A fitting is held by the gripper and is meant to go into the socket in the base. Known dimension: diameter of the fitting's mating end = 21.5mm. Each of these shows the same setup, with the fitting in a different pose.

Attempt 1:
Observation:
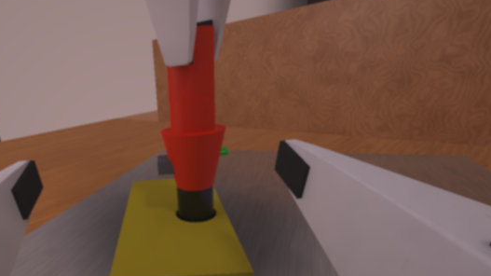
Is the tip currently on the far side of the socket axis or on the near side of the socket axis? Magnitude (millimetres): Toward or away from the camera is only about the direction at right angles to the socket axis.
0 mm
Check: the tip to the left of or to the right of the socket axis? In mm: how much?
0 mm
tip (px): (195, 212)
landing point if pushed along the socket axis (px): (195, 212)

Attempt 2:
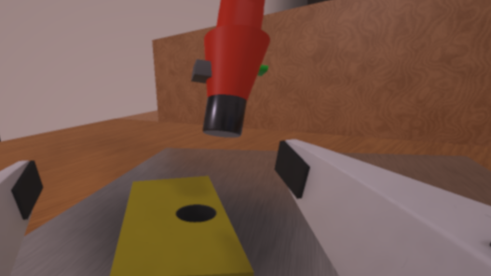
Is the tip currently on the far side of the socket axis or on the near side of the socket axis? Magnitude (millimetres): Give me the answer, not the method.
far side, 5 mm
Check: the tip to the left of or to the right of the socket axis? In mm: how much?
right, 15 mm
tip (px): (221, 134)
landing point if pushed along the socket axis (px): (221, 208)

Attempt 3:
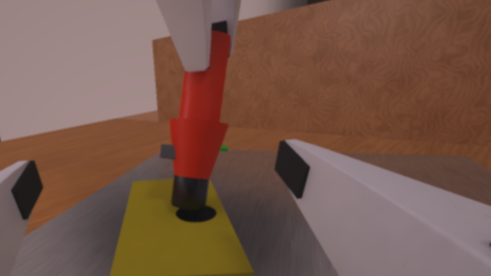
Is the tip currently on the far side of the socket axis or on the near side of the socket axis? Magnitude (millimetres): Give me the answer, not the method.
far side, 3 mm
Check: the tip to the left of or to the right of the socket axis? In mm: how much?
left, 5 mm
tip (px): (187, 206)
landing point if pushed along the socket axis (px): (188, 211)

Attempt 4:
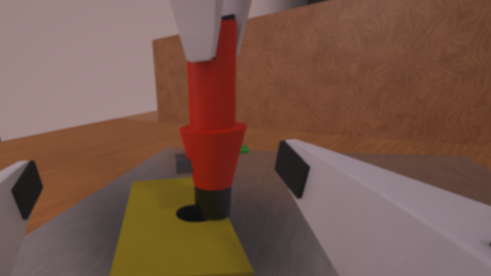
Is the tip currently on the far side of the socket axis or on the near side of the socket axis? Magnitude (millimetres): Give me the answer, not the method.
near side, 2 mm
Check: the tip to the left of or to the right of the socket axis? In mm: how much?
right, 10 mm
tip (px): (213, 212)
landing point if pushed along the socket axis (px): (213, 214)

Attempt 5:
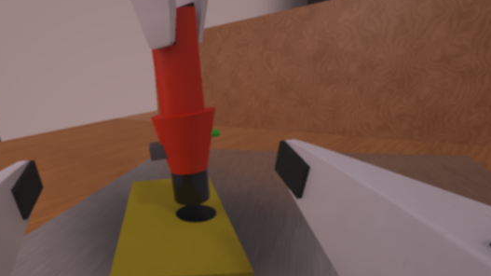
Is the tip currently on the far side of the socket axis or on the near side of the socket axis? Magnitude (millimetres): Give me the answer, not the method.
far side, 1 mm
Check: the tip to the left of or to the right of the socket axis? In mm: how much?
left, 2 mm
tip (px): (192, 198)
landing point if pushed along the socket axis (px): (192, 212)

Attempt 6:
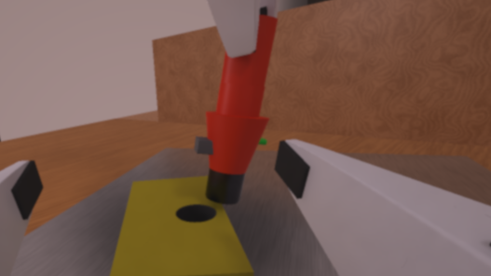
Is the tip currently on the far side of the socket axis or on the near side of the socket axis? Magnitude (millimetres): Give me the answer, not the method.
far side, 10 mm
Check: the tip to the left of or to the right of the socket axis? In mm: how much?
right, 16 mm
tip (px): (222, 198)
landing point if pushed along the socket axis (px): (222, 205)

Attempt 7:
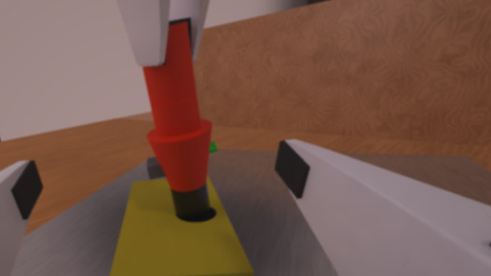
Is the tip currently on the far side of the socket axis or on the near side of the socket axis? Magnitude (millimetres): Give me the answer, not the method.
far side, 1 mm
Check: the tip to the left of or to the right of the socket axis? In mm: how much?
left, 2 mm
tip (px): (192, 208)
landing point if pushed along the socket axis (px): (192, 211)

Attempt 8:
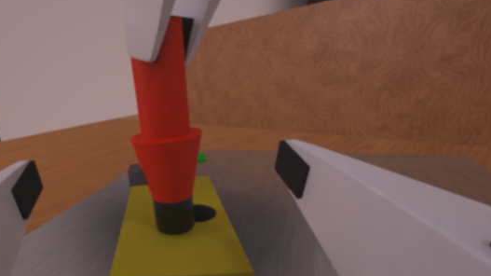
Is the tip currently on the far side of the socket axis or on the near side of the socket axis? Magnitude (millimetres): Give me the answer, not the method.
near side, 18 mm
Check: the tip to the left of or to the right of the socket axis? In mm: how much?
left, 12 mm
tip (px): (175, 225)
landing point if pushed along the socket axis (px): (175, 228)
